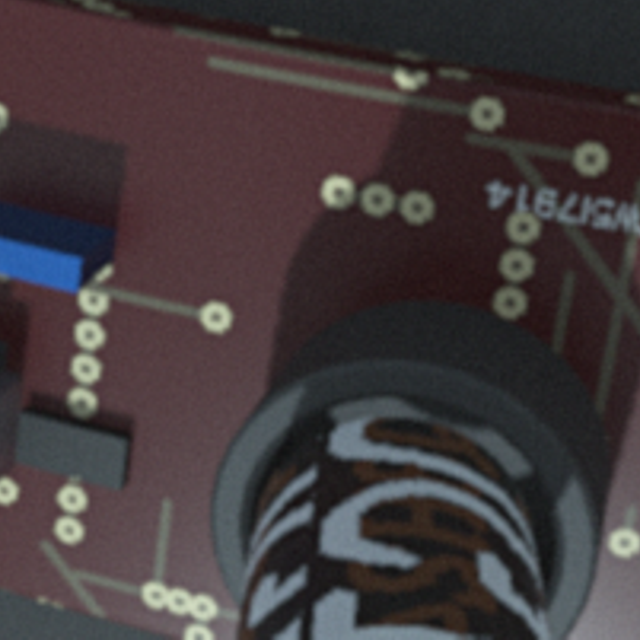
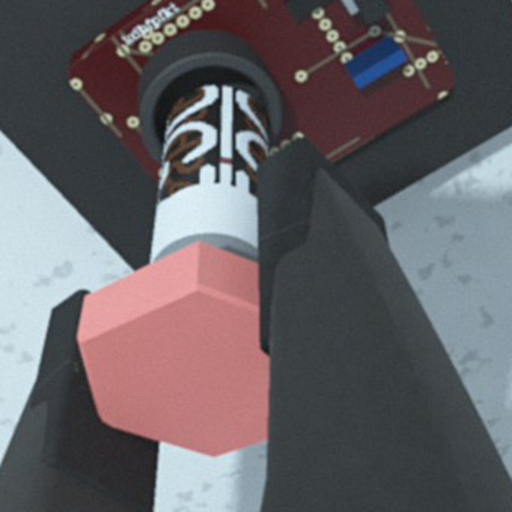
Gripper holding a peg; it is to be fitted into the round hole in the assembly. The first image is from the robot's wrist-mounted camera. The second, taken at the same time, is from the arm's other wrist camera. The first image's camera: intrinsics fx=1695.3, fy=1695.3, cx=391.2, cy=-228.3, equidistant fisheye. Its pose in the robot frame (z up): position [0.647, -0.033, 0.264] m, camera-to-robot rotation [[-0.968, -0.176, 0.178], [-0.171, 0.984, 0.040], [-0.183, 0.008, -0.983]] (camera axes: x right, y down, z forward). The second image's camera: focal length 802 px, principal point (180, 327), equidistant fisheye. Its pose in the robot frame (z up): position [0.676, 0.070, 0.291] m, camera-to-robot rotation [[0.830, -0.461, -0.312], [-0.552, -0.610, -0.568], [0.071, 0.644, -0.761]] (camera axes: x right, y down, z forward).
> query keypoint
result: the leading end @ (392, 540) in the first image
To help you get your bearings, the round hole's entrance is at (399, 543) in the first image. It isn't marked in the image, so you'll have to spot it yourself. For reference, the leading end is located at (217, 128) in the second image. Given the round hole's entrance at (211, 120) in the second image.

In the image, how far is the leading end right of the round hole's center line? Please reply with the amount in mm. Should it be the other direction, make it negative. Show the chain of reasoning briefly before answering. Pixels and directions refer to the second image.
Leading end at (217, 128), round hole at (211, 120)
Gap along the axis ≈ 1.6 mm
Pushed straight in, it lands at (216, 123)
Its miss has a component of 3.5 px right
Scale that way ≈ 6.14 px/mm
Offset = 3.5 / 6.14 = 0.6 mm
Answer: 0.6
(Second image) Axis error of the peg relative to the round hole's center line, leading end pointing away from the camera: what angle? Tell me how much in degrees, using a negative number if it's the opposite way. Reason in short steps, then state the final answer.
Leading end at (217, 128)
50 mm back along its center line: (207, 369)
If it were straight, that would be at (266, 328)
The difference has a component of 32.1 px away from the camera
At about 6.51 px/mm, that's 32.1 / 6.51 = 4.9 mm
Its back end leans asin(4.9 / 50) = 6° that way, so its leading end points towards the camera
Answer: -6
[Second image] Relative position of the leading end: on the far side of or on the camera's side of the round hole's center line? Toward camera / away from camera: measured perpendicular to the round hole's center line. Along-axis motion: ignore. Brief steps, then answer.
The second image: leading end at (217, 128), round hole at (211, 120)
The first image: leading end at (392, 540), round hole at (399, 543)
Let g be the gap along the axis, d the offset away from the second image's camera, and s the offset to the right in the second image
s ≈ 0.6 mm
In the second image it looks 1.4 mm out along the axis: 0.44 g + 0.9 d = 1.4
In the first image it looks 0.0 mm out along the axis: 0.47 g - 0.87 d - 0.16 s = 0.0
Solving: g = 1.6 mm, d = 0.8 mm
Answer: Far side
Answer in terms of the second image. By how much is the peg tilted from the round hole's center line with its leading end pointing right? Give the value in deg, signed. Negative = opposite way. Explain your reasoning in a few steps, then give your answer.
Leading end at (217, 128)
50 mm back along its center line: (207, 369)
If it were straight, that would be at (266, 328)
The difference has a component of 67.9 px left
At about 8.82 px/mm, that's 67.9 / 8.82 = 7.7 mm
Its back end leans asin(7.7 / 50) = 9° that way, so its leading end points right
Answer: 9
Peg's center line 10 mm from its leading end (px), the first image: (392, 620)
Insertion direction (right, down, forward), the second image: [-0.07, -0.64, 0.76]
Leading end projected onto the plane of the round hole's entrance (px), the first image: (397, 528)
